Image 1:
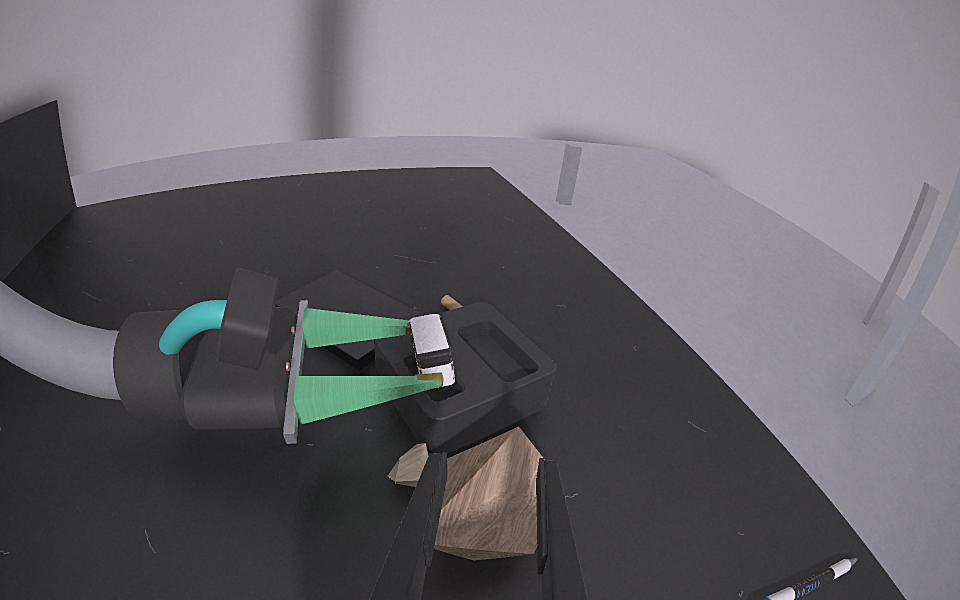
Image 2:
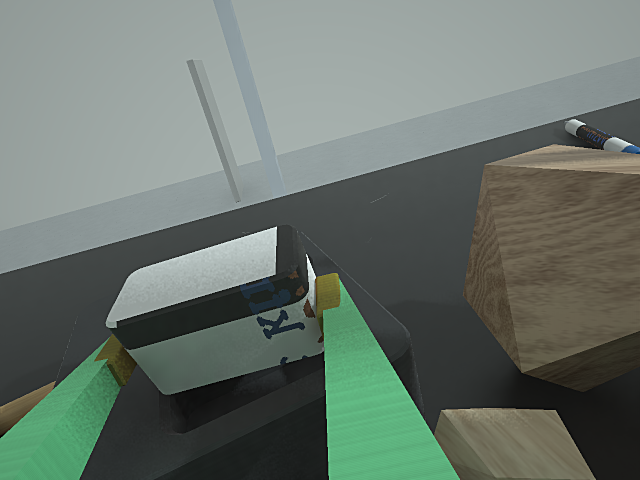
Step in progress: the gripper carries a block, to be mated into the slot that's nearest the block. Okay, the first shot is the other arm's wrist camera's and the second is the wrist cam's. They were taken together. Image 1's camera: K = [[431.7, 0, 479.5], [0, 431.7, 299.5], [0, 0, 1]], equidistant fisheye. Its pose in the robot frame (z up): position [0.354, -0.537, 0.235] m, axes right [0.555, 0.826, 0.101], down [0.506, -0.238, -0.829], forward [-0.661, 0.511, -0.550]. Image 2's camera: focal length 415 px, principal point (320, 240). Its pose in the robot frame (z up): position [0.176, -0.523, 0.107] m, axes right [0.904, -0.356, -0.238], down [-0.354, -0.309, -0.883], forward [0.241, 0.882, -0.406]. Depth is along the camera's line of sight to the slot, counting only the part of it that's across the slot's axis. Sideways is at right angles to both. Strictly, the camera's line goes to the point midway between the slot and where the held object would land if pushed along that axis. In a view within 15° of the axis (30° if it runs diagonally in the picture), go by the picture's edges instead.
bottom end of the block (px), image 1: (433, 365)
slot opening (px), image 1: (431, 372)
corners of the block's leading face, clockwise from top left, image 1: (415, 348), (442, 343), (454, 384), (424, 390)
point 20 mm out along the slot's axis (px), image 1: (433, 349)
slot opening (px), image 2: (255, 361)
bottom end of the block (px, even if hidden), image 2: (247, 344)
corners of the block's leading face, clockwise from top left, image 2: (179, 339), (322, 298), (329, 351), (162, 396)
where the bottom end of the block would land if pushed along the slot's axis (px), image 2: (252, 359)
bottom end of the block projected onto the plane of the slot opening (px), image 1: (433, 371)
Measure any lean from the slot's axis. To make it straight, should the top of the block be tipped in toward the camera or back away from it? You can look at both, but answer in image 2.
It should be tipped 7 degrees back away from the camera.
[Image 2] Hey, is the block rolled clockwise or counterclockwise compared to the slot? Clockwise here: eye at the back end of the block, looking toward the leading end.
clockwise
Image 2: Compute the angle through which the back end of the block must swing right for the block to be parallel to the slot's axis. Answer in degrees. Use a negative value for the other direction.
7
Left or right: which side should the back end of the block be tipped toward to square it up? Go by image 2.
Right
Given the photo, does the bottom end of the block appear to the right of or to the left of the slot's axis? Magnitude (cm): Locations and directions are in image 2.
0.04 cm left
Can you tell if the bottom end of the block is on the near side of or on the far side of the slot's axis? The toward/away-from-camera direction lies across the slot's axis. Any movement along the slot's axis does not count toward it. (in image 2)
far side
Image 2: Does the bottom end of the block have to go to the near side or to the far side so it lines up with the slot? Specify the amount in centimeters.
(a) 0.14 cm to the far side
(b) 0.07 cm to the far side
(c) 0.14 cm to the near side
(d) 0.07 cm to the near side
c
